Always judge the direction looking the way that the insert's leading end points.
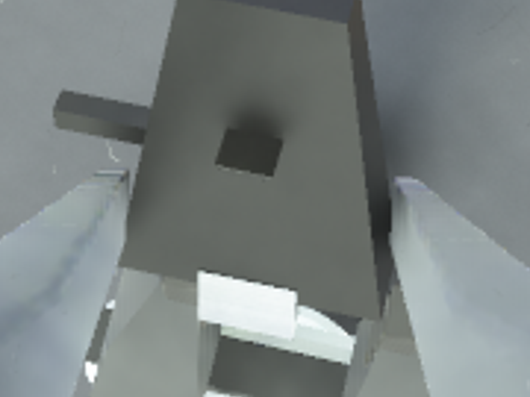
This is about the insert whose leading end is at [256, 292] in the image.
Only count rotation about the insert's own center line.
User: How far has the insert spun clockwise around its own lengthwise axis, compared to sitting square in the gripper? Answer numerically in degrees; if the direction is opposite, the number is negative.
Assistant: 12
